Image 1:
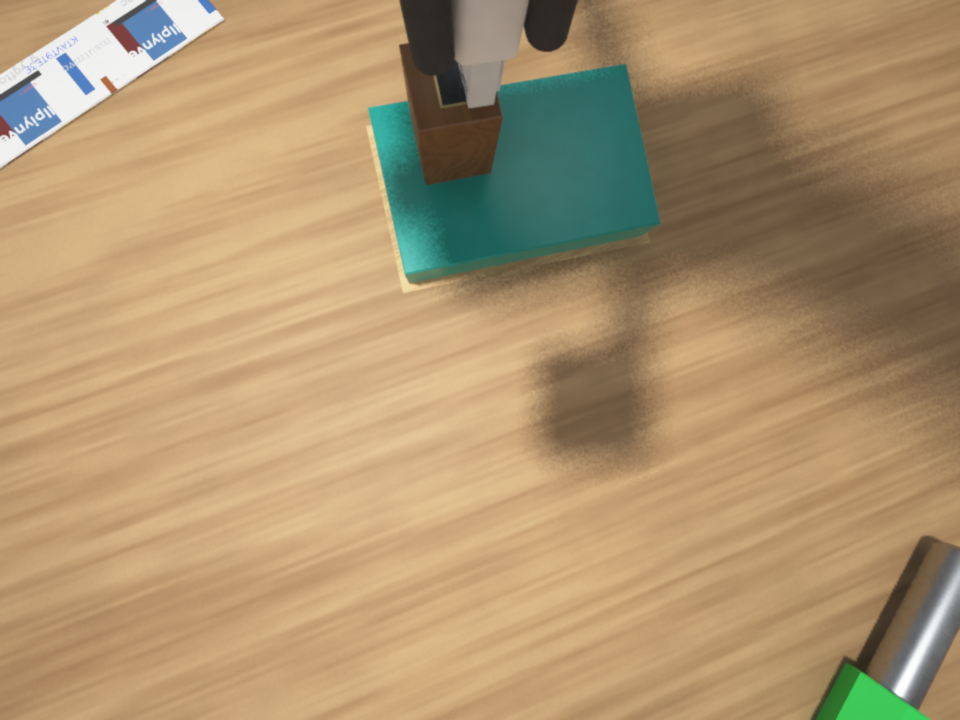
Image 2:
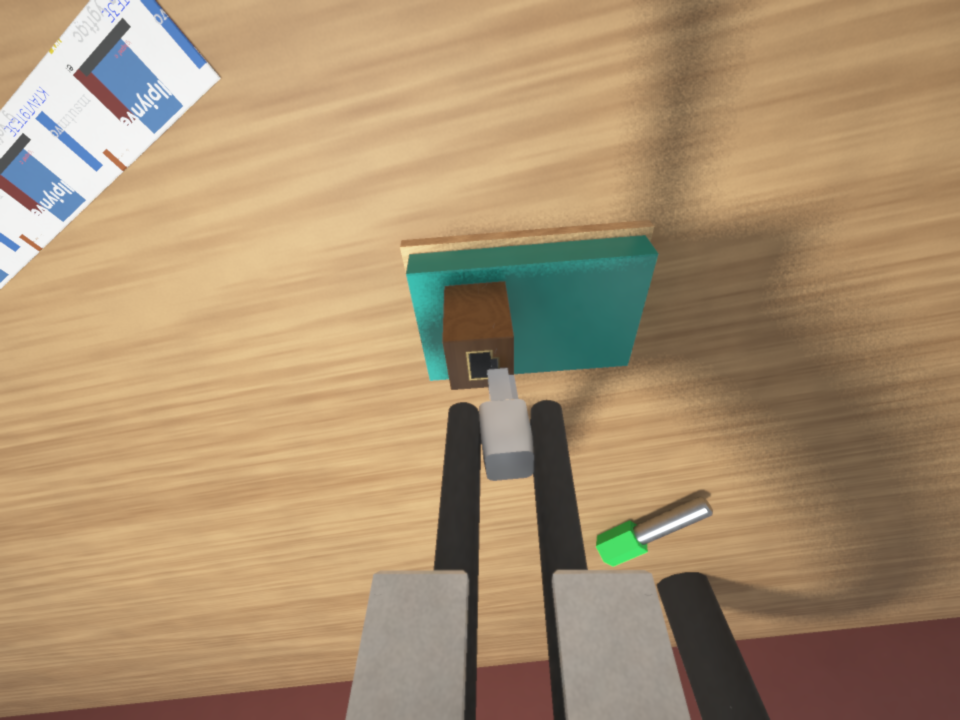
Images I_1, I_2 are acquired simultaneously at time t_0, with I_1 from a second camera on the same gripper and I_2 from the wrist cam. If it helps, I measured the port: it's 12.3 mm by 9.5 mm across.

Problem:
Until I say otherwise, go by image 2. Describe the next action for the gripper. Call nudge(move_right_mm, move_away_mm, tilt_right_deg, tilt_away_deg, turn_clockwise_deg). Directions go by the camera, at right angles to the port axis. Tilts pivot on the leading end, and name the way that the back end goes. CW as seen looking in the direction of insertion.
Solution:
nudge(-5.4, -4.7, -1, 3, 0)
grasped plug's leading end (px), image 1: (476, 85)
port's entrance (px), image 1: (451, 80)
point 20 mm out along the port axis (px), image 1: (451, 14)
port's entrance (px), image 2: (480, 365)
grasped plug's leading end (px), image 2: (497, 381)
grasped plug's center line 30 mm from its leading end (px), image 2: (508, 454)
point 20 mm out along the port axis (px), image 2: (483, 412)
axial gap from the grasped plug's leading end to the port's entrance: 3.4 mm
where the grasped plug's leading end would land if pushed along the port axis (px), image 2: (497, 373)
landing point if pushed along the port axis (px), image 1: (475, 94)

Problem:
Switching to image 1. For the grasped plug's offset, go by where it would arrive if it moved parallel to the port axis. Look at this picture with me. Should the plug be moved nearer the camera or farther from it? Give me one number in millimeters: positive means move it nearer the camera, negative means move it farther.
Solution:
-3.1 mm

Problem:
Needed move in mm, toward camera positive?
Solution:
-3.1 mm
